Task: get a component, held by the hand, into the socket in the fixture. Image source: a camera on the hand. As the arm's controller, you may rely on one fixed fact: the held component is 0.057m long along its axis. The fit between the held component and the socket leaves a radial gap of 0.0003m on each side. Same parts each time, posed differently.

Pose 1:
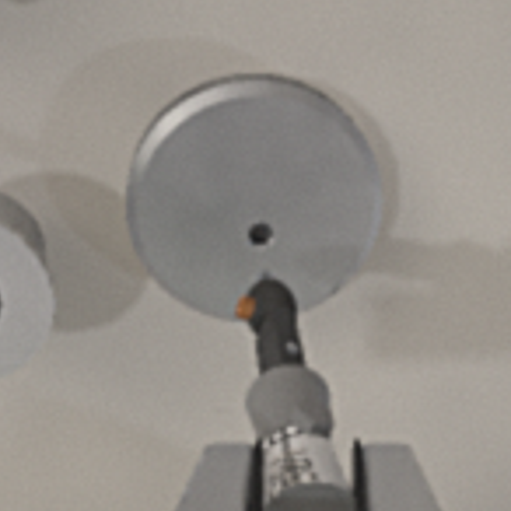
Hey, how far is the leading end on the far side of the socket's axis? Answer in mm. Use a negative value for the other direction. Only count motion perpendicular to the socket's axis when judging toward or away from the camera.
+4.0

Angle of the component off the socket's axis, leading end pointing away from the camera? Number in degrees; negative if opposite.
-3
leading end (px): x=265, y=280
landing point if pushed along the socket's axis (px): x=260, y=255

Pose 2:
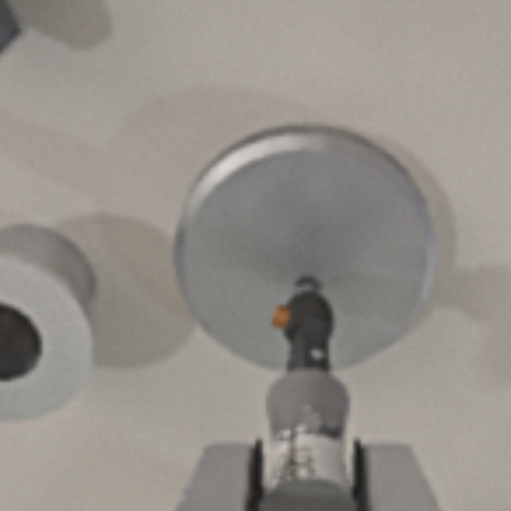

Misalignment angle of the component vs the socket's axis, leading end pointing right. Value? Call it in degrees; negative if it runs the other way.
0

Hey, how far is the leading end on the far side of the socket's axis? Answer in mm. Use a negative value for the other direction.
0.0

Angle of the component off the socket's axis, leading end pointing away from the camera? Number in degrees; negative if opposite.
0
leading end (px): x=307, y=293
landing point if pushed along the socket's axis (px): x=307, y=287

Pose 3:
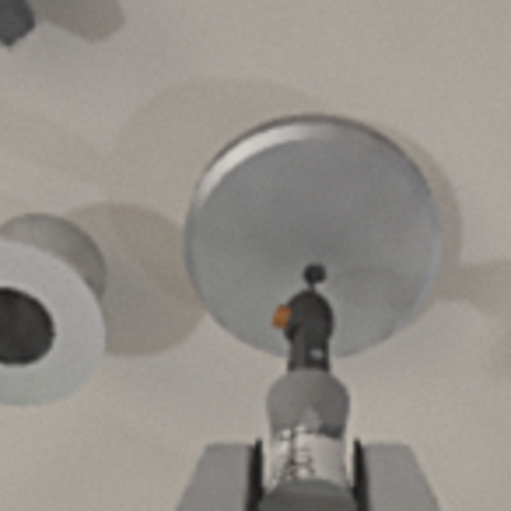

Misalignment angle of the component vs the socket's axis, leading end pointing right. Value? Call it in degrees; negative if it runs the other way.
0

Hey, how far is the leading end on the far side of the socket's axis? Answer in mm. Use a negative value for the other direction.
+0.7

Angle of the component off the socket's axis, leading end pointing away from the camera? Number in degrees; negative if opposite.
0
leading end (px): x=307, y=293
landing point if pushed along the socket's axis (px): x=307, y=279

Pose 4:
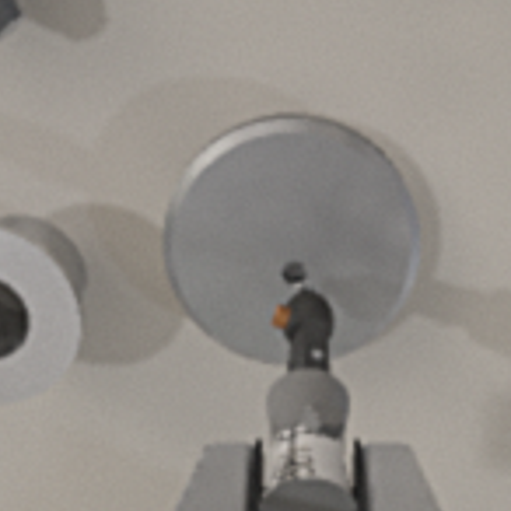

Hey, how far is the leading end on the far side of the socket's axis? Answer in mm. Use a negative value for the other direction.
+1.8

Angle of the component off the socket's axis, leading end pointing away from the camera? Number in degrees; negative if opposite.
-7
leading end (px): x=307, y=293
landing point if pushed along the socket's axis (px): x=307, y=283

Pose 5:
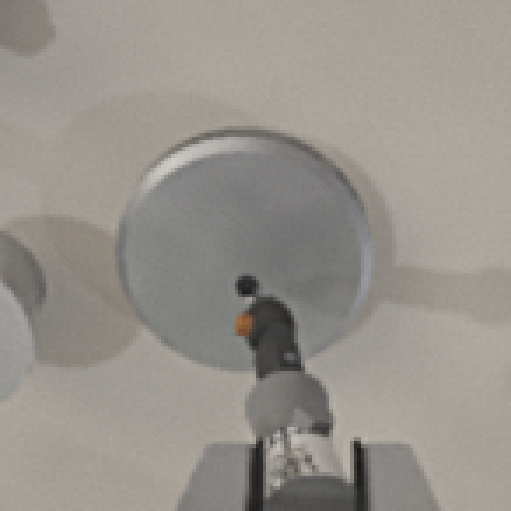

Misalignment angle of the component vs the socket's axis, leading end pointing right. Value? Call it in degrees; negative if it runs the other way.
-9

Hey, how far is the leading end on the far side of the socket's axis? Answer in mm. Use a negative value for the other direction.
-0.7

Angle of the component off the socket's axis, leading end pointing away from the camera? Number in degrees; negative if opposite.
+2
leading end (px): x=263, y=301
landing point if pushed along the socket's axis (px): x=265, y=286

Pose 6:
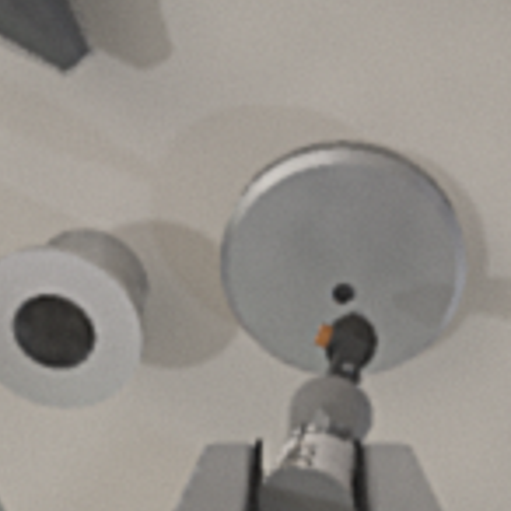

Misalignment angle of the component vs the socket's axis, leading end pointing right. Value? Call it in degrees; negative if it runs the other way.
+5

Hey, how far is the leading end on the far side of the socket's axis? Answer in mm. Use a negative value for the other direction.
-0.4

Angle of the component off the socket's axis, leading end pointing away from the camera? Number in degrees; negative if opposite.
+3
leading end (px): x=357, y=320
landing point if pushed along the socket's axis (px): x=358, y=293

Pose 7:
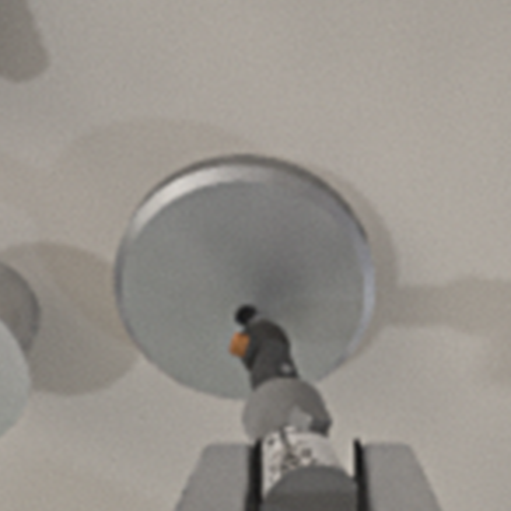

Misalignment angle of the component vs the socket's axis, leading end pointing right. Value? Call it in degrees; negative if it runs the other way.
-8

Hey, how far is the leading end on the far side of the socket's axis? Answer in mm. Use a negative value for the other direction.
+0.7

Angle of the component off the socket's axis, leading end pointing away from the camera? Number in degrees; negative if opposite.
+8
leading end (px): x=257, y=326
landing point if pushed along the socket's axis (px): x=258, y=321

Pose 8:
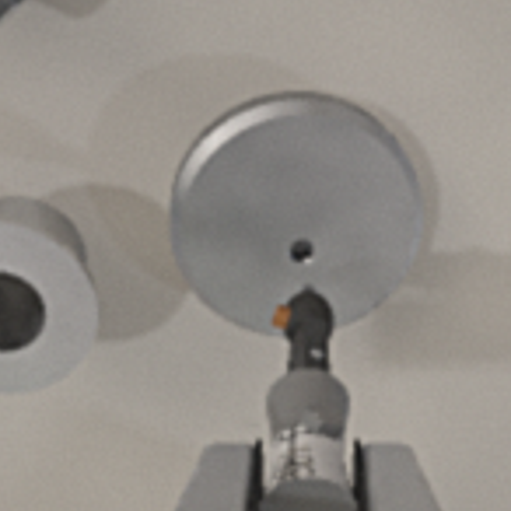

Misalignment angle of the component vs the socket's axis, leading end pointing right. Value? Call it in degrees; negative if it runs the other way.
+7

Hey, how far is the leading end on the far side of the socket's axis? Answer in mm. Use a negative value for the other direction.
+3.8

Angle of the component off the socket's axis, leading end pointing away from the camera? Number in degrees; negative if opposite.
+2
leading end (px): x=307, y=293
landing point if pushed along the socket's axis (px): x=301, y=270
